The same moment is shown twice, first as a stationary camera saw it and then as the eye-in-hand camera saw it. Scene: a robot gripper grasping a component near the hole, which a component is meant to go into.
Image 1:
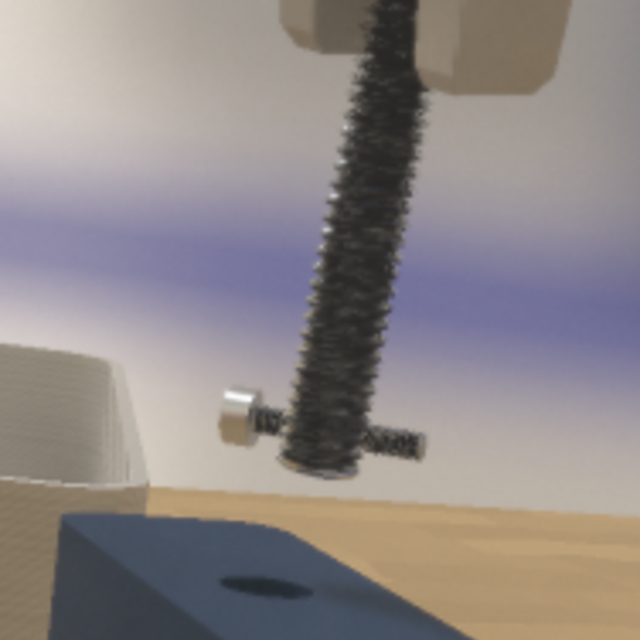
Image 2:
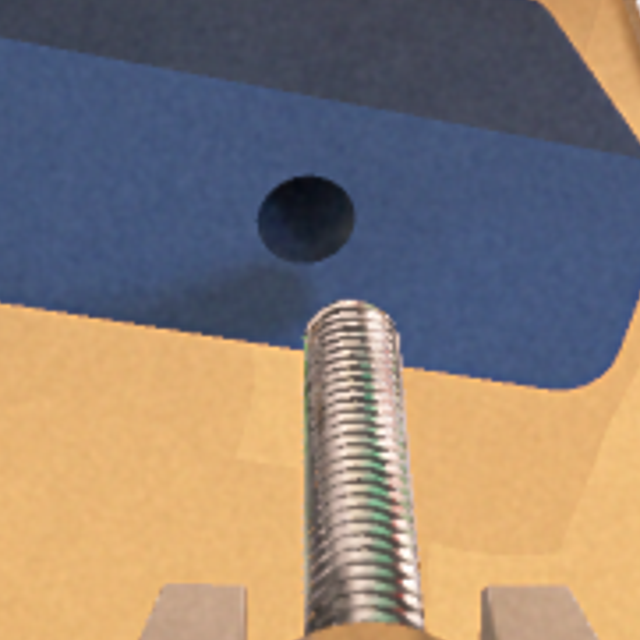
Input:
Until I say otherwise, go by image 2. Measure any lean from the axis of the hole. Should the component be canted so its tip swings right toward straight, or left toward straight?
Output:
Left

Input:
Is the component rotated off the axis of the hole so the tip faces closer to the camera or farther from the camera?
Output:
Farther

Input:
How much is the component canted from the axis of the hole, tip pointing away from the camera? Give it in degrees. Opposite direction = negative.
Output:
+2

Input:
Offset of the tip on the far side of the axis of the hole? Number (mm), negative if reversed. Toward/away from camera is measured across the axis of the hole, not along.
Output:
+6

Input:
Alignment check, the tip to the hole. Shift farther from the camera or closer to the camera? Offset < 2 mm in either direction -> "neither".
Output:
Closer
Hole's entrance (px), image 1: [266, 587]
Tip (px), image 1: [317, 468]
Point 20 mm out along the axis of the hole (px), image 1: [293, 365]
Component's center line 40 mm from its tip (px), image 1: [405, 23]
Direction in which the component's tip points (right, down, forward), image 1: [-0.22, 0.93, 0.31]
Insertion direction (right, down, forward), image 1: [-0.15, 0.96, 0.23]
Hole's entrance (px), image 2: [306, 220]
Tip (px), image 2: [351, 338]
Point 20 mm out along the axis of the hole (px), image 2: [336, 337]
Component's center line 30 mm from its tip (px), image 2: [361, 564]
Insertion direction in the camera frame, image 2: [-0.11, -0.44, 0.89]
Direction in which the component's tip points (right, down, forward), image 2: [0.00, -0.44, 0.90]
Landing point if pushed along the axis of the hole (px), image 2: [334, 278]
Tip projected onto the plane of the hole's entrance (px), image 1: [302, 580]
